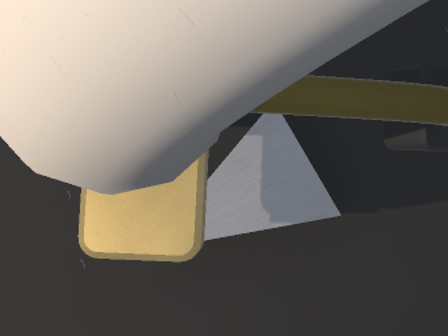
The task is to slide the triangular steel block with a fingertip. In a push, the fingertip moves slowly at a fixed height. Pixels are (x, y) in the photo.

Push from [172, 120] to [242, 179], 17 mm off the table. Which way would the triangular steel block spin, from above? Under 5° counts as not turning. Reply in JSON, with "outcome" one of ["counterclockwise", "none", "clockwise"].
{"outcome": "none"}
